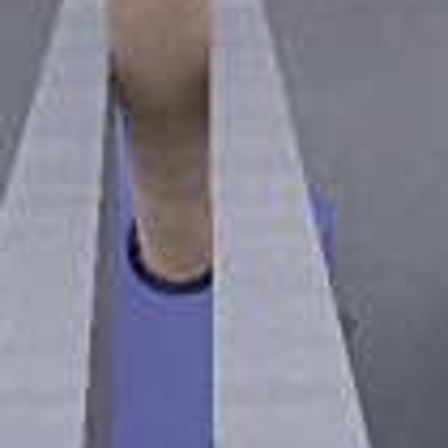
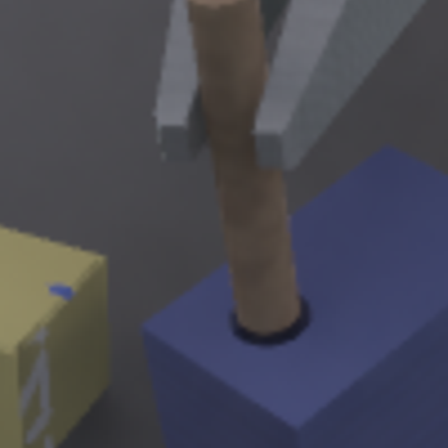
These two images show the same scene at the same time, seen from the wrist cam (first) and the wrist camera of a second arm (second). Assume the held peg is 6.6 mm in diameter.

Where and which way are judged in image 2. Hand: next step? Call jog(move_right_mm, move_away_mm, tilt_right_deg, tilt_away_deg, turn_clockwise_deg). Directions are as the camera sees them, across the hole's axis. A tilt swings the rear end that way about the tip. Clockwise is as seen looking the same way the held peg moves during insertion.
jog(0.1, -0.2, 0, 0, 0)
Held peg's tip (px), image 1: x=180, y=241
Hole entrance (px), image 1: x=179, y=244
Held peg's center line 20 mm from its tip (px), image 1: x=168, y=113
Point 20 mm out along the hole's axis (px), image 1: x=166, y=118
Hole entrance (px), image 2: x=270, y=317
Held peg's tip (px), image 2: x=268, y=310
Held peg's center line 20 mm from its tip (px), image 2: x=246, y=160
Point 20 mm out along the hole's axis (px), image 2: x=248, y=167
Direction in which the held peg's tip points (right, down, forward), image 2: [0.12, 0.81, 0.58]
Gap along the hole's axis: 0.08 cm
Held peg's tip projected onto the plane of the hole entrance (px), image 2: x=268, y=316
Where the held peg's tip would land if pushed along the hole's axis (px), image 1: x=181, y=245
